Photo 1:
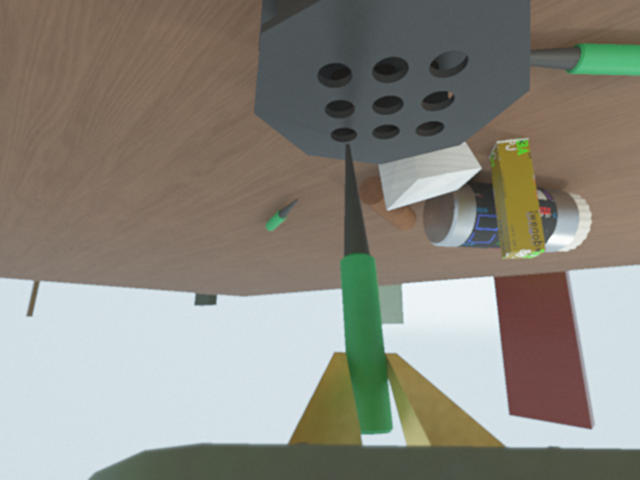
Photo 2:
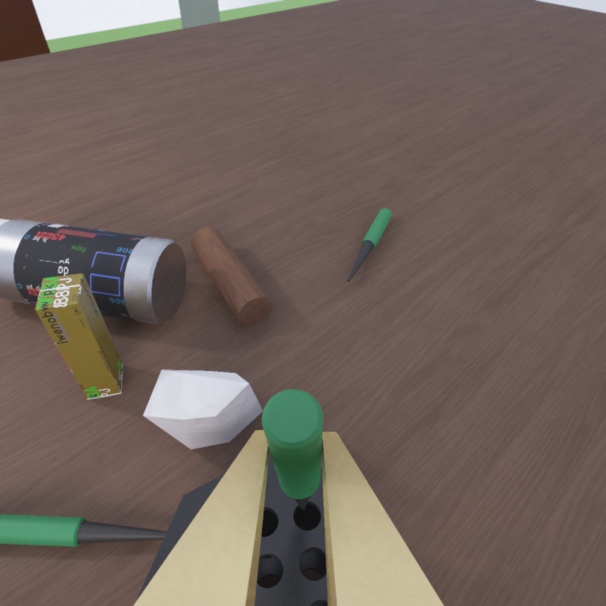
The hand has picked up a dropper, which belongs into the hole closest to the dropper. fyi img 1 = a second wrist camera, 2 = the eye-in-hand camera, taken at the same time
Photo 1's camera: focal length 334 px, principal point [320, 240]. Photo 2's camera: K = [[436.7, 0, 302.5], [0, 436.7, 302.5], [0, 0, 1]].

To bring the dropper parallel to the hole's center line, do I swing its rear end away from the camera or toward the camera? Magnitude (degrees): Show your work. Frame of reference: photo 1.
If it were straight, the dropper would be seen about 60° from end-on
It's seen about 49° from end-on
Its rear end leans 60 - 49 = 11° toward the camera, so its leading end points away from the camera
=> 11 degrees away
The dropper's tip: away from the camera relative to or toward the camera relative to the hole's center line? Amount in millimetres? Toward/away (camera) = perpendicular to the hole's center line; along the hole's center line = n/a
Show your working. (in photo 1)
Photo 1: leading end at [347, 145], hole at [343, 135]
Photo 2: leading end at [303, 507], hole at [307, 515]
Let g be the gap along the axis, d the offset away from photo 1's camera, and s the offset to the right in photo 1
s ≈ 1.6 mm
In photo 1 it looks 4.1 mm out along the axis: 0.85 g + 0.52 d = 4.1
In photo 2 it looks 3.0 mm out along the axis: 0.33 g + 0.93 d - 0.15 s = 3.0
Solving: g = 3.4 mm, d = 2.3 mm
=> 2.3 mm away
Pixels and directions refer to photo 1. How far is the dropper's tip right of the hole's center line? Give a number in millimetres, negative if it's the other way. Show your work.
Leading end at [347, 145], hole at [343, 135]
Gap along the axis ≈ 3.4 mm
Pushed straight in, it lands at [347, 137]
Its miss has a component of 3.8 px right
Scale that way ≈ 2.35 px/mm
Offset = 3.8 / 2.35 = 1.6 mm
=> 1.6
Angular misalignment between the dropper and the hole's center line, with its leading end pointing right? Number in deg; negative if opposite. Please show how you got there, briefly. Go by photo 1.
Leading end at [347, 145]
50 mm back along its center line: [356, 253]
If it were straight, that would be at [348, 260]
The difference has a component of 7.7 px right
At about 2.67 px/mm, that's 7.7 / 2.67 = 2.9 mm
Its rear end leans asin(2.9 / 50) = 3° that way, so its leading end points left
=> -3
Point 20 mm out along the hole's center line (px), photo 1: [343, 178]
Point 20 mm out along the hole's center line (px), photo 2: [308, 496]
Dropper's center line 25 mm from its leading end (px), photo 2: [301, 495]
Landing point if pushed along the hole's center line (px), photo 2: [302, 510]
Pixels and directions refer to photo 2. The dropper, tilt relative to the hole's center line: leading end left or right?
Right
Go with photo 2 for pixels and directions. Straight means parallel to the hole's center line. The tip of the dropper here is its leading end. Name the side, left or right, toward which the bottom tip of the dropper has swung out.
right
